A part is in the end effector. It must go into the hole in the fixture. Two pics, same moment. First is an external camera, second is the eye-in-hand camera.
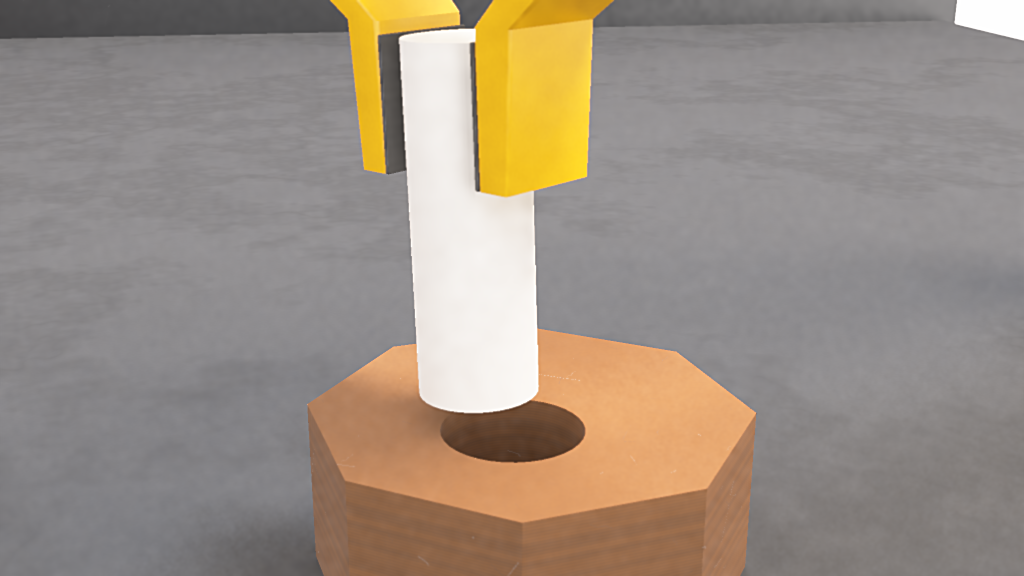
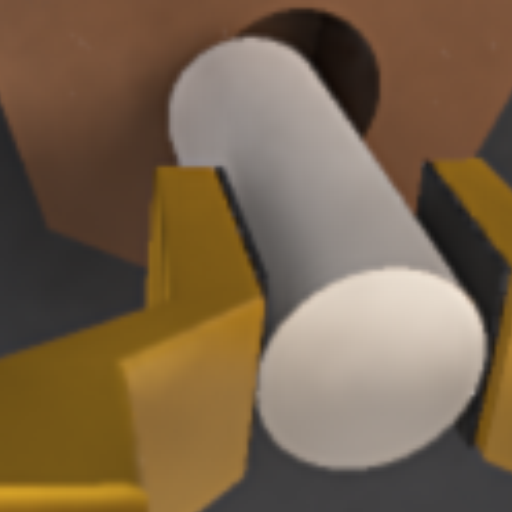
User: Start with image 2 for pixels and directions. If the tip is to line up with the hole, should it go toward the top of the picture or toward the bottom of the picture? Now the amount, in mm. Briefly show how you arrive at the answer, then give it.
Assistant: Tip at (246, 113), hole at (294, 96)
Gap along the axis ≈ 5.9 mm
Pushed straight in, it lands at (237, 99)
Its miss has a component of 1.6 px toward the bottom of the picture
Scale that way ≈ 6.04 px/mm
Offset = 1.6 / 6.04 = 0.3 mm
Final answer: Up, 0.3 mm

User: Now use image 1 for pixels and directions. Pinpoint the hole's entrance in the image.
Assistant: (512, 429)

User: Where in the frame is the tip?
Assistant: (478, 388)

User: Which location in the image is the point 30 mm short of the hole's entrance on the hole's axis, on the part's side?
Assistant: (513, 286)

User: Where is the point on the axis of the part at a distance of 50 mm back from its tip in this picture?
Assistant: (468, 143)

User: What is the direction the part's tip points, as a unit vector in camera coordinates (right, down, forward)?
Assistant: [0.03, 0.95, 0.30]

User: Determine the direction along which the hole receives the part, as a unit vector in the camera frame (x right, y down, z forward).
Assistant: [0.00, 0.95, 0.33]

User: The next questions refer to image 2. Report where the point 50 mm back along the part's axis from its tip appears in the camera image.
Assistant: (326, 276)

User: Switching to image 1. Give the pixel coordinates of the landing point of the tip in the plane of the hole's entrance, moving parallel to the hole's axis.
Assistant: (479, 415)
